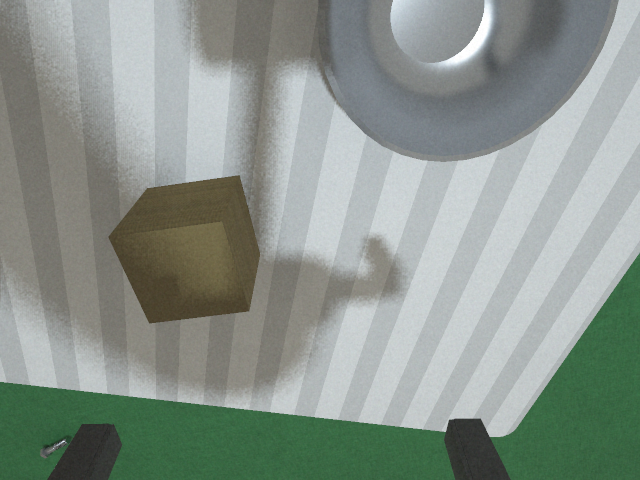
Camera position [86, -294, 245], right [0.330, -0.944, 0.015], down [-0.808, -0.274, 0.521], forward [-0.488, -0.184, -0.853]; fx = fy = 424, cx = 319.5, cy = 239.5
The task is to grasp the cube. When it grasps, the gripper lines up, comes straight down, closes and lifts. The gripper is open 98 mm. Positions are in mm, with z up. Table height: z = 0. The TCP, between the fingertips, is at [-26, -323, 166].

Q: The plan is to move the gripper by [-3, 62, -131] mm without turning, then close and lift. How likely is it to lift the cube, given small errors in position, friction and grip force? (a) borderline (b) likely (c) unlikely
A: c

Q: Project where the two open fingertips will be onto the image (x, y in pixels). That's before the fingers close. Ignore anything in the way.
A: [94, 193] and [275, 192]
